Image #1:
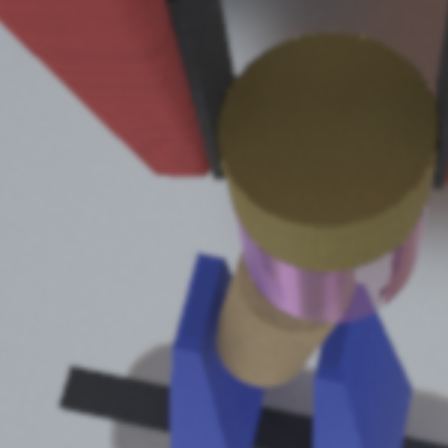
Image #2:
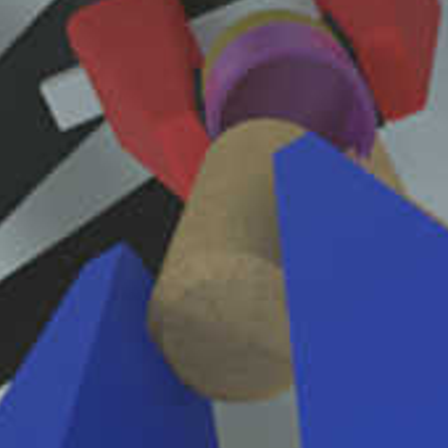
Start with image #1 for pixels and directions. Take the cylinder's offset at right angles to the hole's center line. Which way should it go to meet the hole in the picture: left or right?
Right
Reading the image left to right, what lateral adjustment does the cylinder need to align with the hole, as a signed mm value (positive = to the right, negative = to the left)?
+4.9 mm
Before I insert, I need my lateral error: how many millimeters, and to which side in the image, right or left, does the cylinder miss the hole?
4.9 mm, left
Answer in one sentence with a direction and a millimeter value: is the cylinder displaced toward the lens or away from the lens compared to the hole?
It is displaced 1.9 mm away from the lens.
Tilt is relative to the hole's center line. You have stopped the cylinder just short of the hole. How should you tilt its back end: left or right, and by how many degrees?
Right, 12°
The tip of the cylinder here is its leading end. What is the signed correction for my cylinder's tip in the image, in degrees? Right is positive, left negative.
-12°
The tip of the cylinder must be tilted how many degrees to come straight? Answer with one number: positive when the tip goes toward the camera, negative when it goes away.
-4°
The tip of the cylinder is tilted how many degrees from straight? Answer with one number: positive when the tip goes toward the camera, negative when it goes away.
+4°
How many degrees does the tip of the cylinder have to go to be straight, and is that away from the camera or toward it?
4°, away from the camera
